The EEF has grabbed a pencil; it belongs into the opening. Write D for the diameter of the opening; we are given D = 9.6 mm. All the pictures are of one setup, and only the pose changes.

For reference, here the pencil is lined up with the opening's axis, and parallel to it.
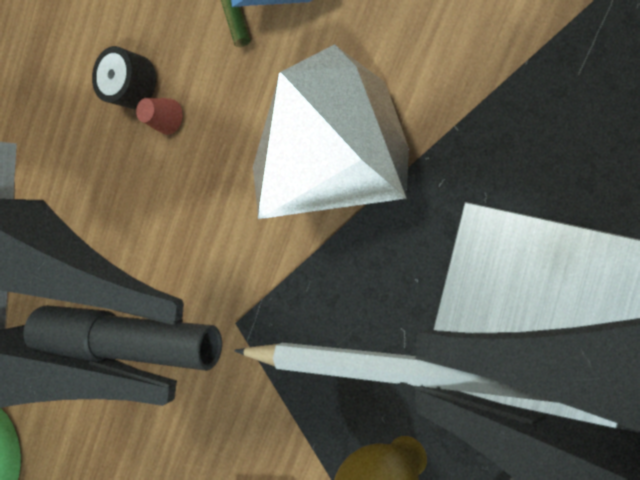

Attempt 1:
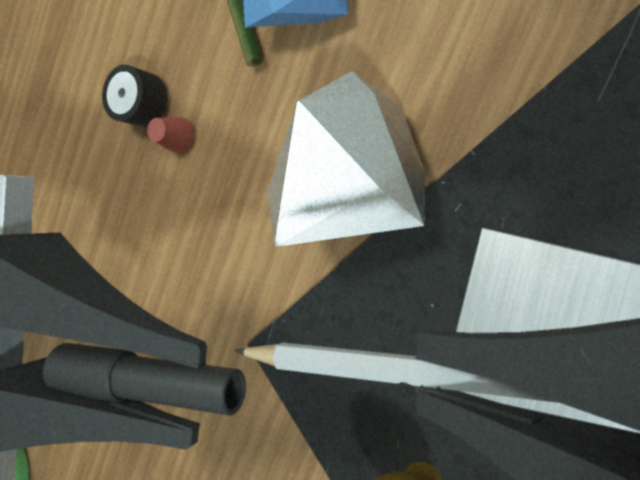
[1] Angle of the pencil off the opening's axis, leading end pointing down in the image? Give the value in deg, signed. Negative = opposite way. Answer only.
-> 0
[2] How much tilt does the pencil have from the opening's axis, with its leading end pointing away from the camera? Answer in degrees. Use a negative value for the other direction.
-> 0
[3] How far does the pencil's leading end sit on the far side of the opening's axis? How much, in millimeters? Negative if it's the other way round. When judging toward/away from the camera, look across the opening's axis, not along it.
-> -4.0
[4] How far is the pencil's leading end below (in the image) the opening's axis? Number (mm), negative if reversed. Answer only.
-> -11.4
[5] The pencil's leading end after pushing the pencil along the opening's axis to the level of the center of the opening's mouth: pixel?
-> [234, 350]
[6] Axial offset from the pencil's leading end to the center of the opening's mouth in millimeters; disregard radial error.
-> 0.1 mm

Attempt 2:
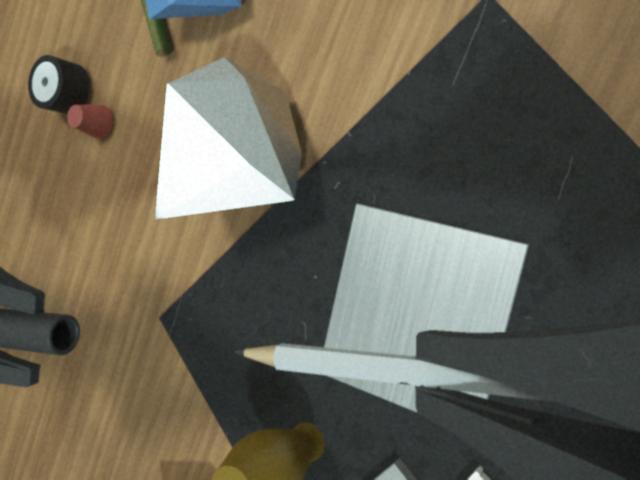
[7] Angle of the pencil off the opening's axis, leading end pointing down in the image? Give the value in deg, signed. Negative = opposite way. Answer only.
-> 0
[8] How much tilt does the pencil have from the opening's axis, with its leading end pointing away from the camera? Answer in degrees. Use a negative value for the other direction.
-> 0
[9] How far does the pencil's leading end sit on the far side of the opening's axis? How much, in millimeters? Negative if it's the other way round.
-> 2.4
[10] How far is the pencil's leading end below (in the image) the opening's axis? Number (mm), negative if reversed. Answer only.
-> -0.8
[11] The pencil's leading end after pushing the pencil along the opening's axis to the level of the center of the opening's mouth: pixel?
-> [71, 333]
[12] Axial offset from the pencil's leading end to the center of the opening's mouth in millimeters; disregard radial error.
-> 61.7 mm
